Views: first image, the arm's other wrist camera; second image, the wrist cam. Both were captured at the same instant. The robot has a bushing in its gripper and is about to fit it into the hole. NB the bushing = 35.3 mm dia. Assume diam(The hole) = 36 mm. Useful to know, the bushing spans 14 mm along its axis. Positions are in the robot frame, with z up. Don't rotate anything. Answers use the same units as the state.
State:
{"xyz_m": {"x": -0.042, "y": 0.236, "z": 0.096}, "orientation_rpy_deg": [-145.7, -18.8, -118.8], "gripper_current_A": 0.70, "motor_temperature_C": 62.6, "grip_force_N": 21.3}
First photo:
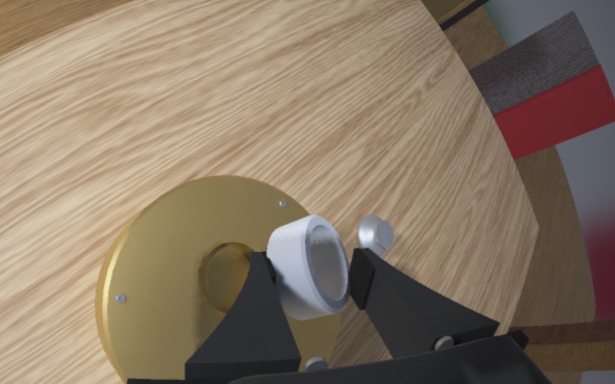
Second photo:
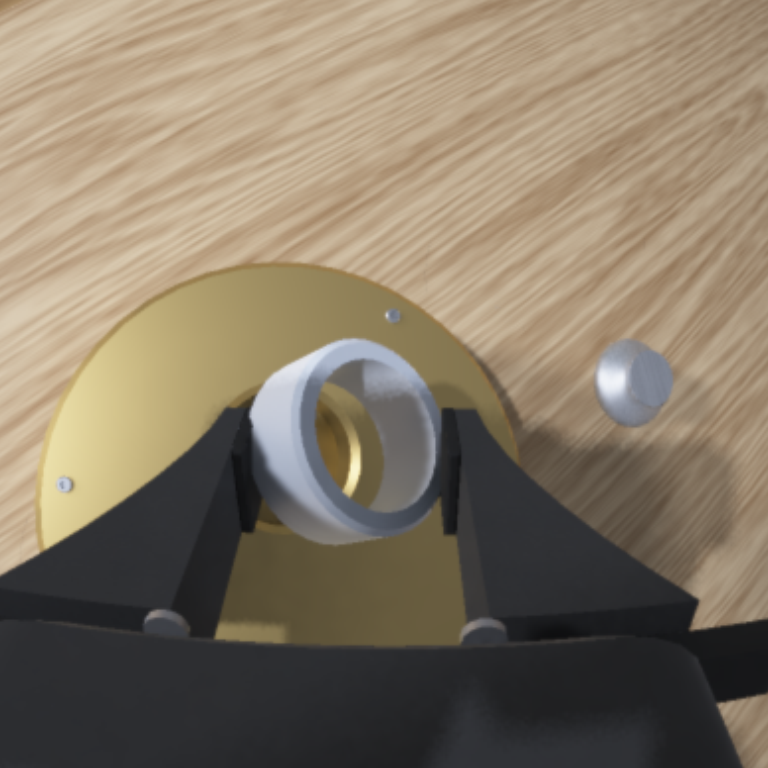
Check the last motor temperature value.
62.6 C
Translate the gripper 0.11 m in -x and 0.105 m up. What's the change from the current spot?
{"x": -0.110, "y": 0.000, "z": 0.105}
